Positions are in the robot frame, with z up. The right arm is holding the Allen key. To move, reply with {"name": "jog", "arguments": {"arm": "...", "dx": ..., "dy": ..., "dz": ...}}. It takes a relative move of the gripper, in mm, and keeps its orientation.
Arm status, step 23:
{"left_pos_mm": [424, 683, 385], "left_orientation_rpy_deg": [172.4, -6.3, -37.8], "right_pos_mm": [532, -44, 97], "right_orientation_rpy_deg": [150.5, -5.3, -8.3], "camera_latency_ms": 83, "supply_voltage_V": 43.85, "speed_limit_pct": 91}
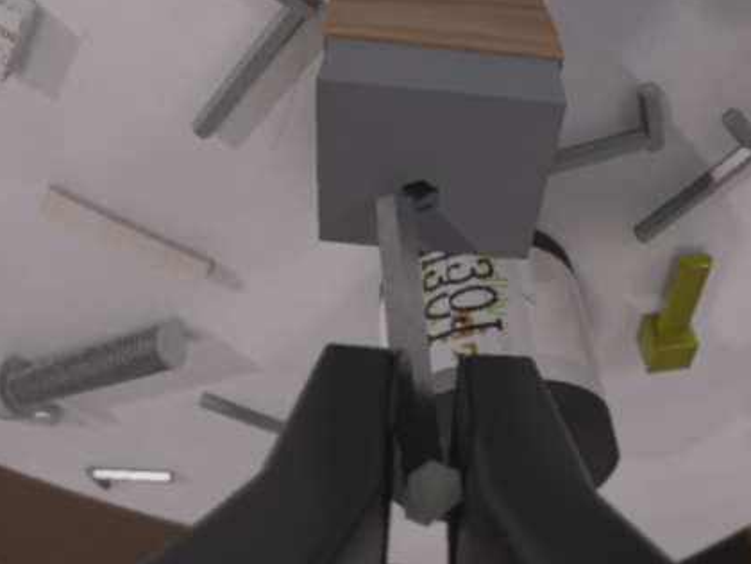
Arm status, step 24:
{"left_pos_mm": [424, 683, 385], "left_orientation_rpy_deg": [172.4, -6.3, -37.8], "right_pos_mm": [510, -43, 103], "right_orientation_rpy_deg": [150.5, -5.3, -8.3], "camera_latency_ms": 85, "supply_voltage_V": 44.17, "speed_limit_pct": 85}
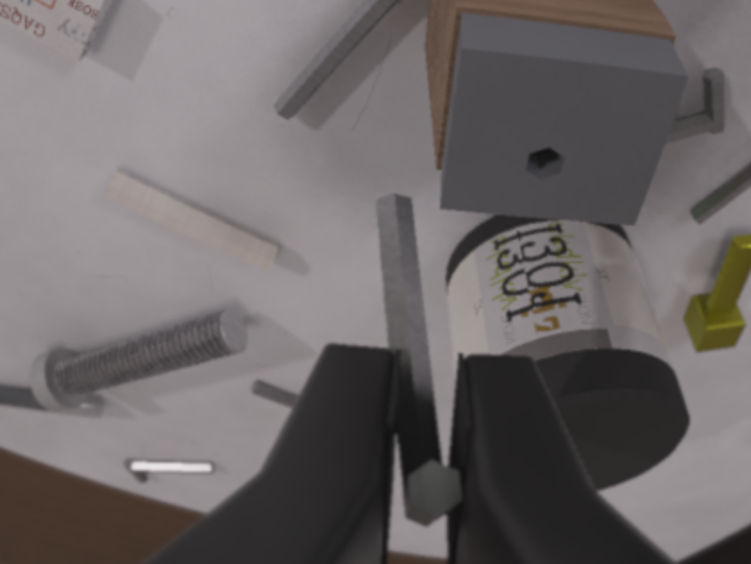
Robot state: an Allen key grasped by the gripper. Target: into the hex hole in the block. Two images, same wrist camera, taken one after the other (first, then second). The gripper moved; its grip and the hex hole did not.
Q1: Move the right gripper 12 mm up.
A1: {"name": "jog", "arguments": {"arm": "right", "dx": 0, "dy": 0, "dz": 12}}
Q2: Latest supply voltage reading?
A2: 44.17 V
